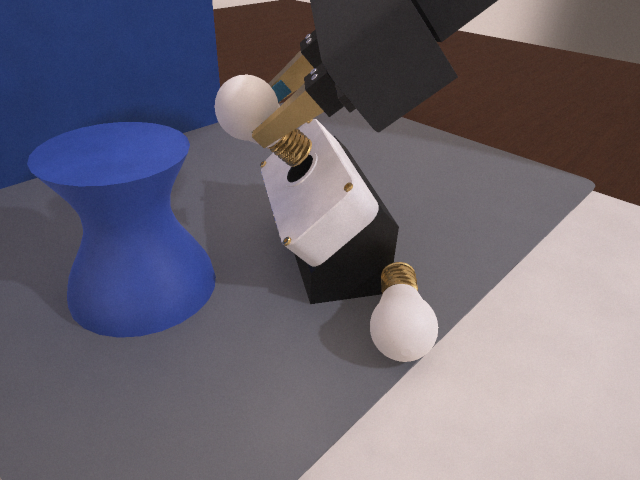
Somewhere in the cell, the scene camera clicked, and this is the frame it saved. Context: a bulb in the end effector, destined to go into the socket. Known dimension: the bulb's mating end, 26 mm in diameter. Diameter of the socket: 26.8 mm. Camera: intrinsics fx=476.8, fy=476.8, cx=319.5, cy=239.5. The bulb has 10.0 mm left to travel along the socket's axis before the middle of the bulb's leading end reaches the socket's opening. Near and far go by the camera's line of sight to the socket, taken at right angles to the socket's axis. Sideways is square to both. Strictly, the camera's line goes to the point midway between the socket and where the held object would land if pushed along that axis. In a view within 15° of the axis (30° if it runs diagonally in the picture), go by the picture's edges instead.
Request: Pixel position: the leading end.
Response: (300, 153)

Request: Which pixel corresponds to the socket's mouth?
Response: (299, 168)

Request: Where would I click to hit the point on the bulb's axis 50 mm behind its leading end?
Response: (251, 111)

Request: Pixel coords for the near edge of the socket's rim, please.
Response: (305, 174)

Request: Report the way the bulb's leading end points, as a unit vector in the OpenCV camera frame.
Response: [0.66, 0.47, 0.58]

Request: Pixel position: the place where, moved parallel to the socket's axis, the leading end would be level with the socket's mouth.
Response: (308, 161)

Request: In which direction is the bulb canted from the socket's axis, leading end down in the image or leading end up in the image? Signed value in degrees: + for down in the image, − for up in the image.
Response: -3

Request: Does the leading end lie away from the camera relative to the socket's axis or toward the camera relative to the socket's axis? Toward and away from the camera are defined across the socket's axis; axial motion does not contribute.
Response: toward

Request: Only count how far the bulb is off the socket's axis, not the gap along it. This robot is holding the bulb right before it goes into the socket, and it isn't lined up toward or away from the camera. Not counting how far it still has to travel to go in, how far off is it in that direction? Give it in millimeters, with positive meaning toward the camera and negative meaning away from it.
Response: +3.7 mm

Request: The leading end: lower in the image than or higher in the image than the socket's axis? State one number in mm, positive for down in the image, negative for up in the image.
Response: -8.7

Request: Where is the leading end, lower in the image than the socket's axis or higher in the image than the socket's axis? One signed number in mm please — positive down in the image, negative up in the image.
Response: -8.7

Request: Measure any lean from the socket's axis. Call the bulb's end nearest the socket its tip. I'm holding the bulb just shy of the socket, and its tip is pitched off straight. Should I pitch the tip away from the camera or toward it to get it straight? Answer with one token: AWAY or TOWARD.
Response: TOWARD
